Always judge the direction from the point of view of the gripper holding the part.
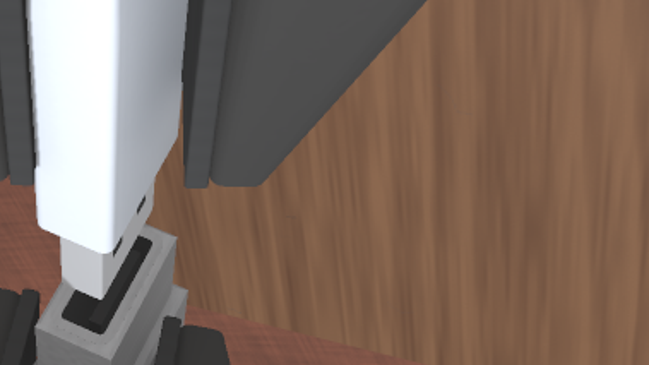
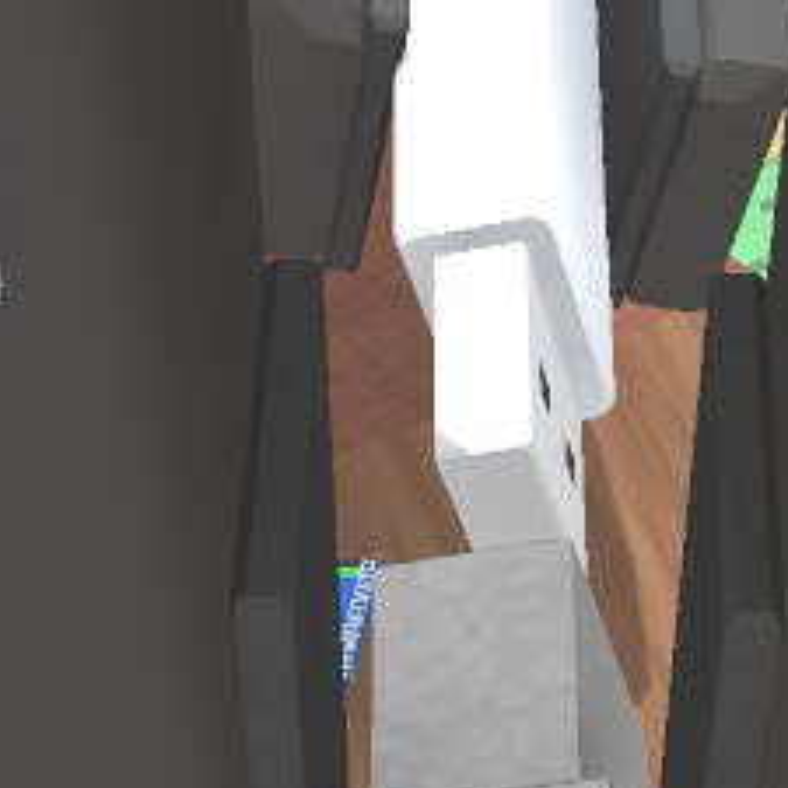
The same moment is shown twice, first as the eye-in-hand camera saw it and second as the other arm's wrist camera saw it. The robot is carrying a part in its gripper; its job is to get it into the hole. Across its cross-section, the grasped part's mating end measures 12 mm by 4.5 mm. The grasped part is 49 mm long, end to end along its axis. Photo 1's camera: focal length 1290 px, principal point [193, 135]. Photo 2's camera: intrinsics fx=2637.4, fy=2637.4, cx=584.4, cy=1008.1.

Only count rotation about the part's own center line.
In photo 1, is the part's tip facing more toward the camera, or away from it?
away

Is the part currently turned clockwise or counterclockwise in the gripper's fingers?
clockwise

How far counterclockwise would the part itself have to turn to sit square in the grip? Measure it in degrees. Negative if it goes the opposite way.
25.2
